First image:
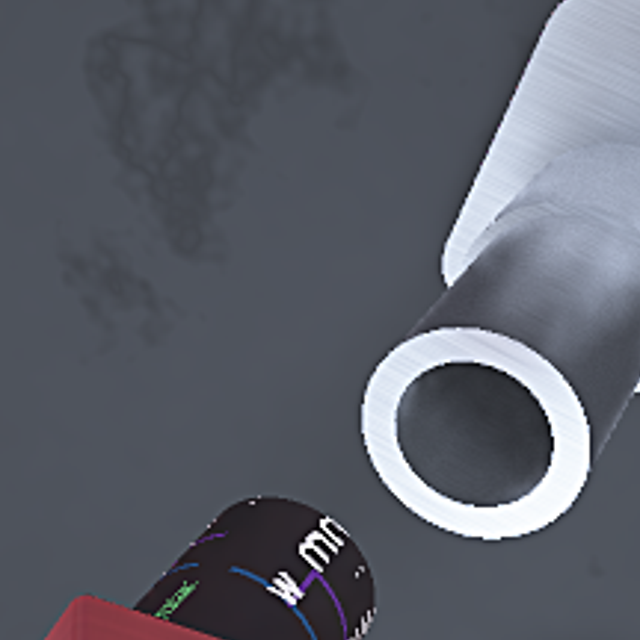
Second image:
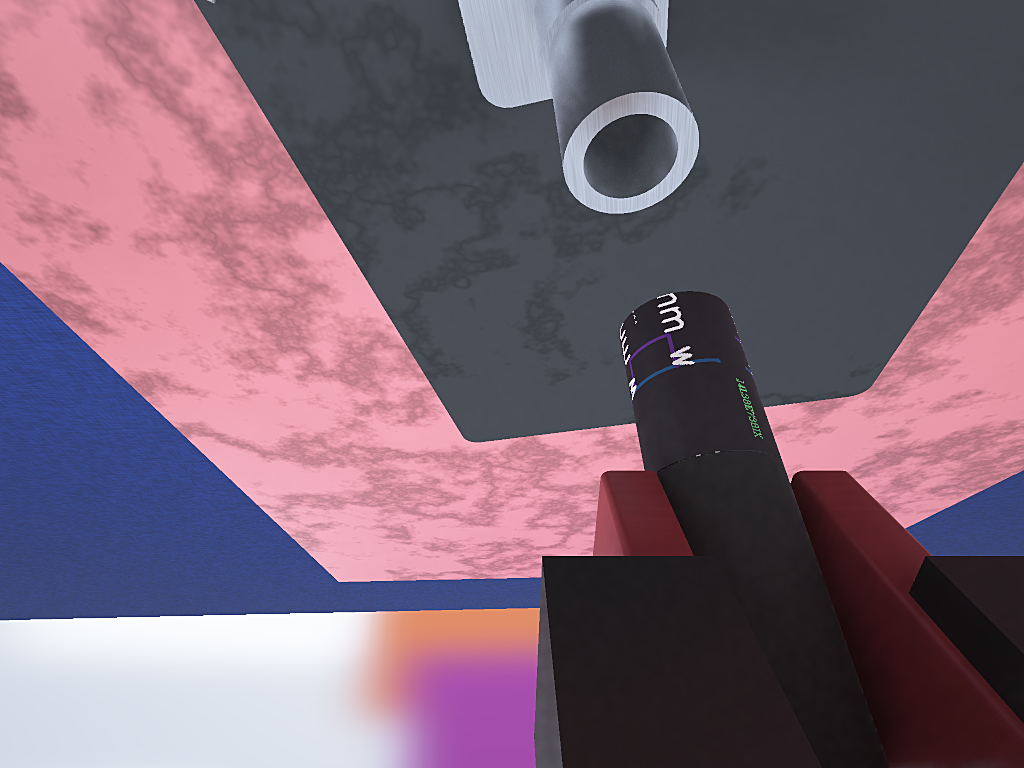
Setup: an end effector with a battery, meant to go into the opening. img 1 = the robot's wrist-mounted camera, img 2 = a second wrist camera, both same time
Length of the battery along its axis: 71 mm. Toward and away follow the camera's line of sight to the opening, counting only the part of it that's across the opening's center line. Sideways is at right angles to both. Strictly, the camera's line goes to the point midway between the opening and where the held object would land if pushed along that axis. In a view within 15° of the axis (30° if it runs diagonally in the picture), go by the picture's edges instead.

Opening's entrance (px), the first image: (472, 435)
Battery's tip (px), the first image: (288, 578)
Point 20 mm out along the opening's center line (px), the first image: (423, 504)
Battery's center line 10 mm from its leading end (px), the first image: (251, 624)
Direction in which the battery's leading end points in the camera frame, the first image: [0.48, -0.41, 0.78]
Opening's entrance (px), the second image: (629, 159)
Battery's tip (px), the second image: (673, 326)
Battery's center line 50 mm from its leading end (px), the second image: (744, 596)
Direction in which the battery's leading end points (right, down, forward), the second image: [-0.02, -0.83, 0.55]
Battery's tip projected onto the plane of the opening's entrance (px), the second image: (635, 185)
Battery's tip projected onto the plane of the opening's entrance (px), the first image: (417, 416)

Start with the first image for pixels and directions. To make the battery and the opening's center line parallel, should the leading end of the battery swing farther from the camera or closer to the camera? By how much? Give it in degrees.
0°
